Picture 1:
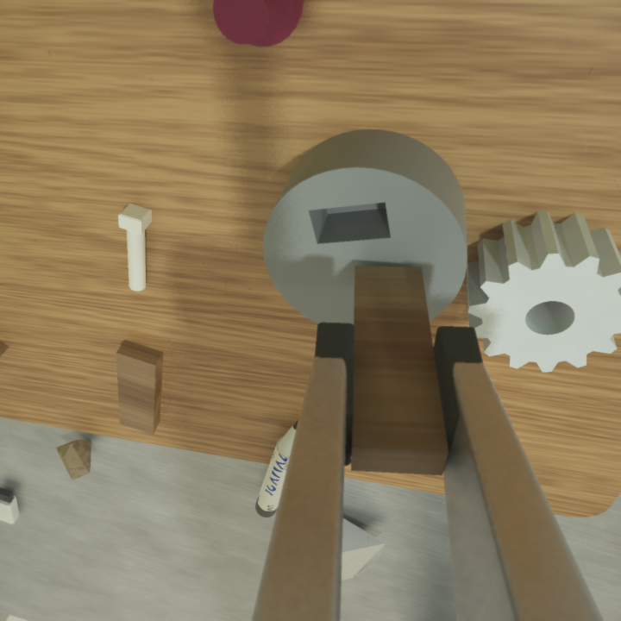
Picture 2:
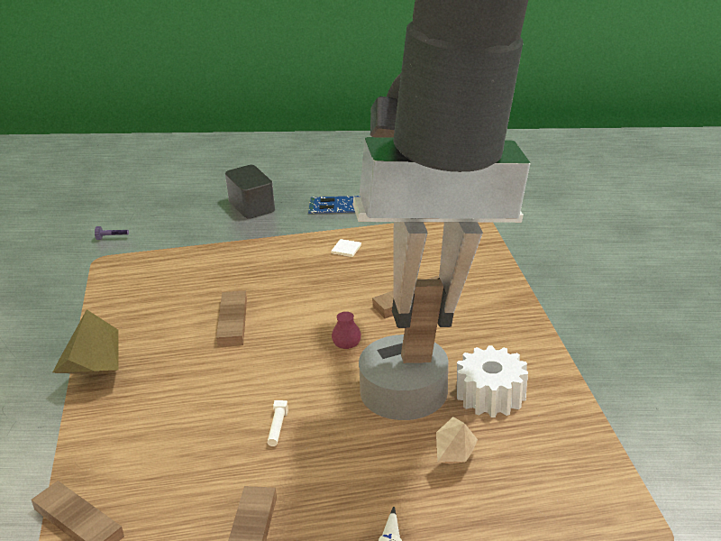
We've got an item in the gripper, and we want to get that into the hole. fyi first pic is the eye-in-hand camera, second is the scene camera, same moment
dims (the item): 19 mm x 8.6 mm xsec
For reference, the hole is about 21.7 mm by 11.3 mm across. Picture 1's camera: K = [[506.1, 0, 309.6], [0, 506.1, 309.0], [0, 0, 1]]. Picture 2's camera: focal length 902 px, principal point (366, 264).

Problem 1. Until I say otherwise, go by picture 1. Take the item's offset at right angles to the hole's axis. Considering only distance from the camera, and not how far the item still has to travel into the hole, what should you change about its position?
Move it closer to the camera

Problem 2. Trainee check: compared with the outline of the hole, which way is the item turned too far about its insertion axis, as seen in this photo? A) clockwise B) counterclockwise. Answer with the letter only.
A

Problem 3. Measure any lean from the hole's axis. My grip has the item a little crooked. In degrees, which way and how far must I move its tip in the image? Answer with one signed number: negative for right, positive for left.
-7.5°

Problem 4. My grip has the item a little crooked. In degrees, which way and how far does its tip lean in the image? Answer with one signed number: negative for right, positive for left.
7.5°

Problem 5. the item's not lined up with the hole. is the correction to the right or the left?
to the left

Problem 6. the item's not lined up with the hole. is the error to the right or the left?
to the right
